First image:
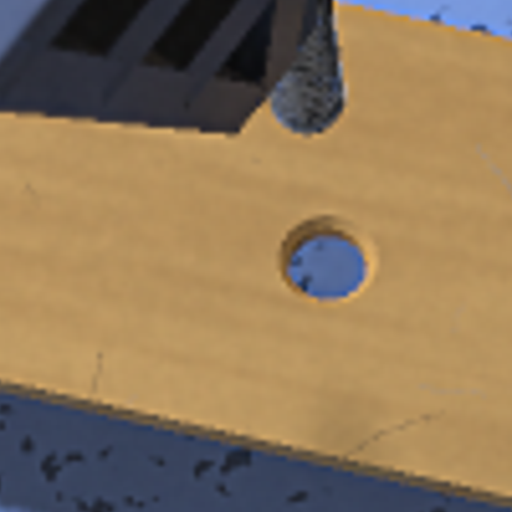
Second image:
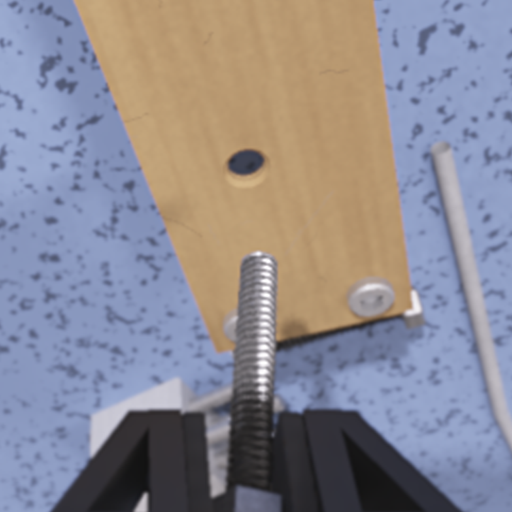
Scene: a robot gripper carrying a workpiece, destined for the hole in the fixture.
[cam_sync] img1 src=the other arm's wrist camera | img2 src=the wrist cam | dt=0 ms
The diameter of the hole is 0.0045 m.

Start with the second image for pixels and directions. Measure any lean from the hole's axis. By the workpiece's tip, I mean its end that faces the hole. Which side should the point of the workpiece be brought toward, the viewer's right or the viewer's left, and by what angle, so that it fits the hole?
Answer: The viewer's left, 8°
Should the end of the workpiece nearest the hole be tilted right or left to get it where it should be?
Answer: left
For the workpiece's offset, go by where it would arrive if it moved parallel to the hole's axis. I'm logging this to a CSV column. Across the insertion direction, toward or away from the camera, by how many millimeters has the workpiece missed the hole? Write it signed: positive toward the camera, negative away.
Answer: 1
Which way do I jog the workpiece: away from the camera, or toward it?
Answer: away
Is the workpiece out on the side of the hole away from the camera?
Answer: No
